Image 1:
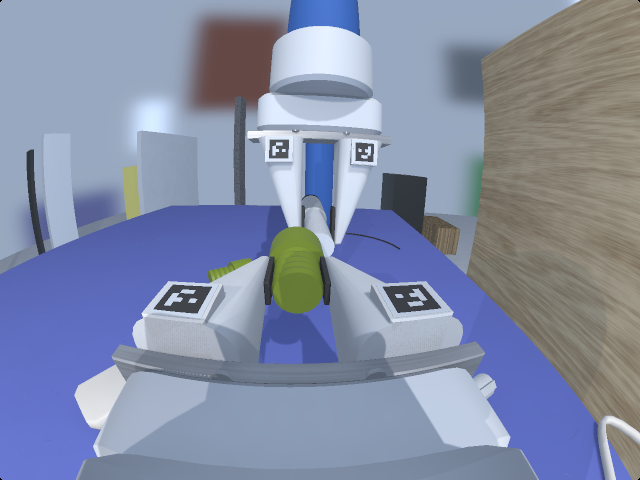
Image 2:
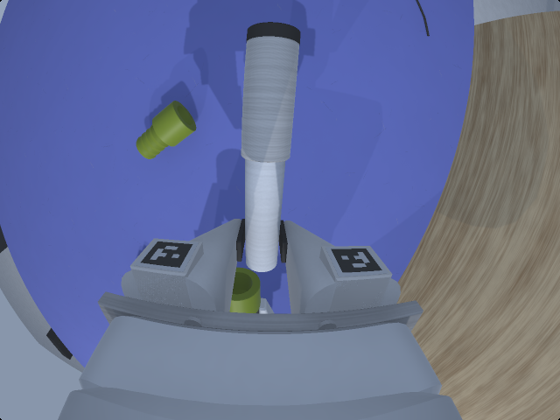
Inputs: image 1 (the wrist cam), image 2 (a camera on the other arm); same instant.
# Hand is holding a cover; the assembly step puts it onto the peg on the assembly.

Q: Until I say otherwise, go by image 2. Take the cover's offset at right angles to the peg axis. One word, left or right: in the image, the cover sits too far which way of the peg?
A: left
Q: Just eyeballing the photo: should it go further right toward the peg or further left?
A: It should go further right.
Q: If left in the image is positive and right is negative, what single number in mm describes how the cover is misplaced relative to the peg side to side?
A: +15 mm
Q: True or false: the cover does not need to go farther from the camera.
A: False
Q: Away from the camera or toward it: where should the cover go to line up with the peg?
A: Away from it
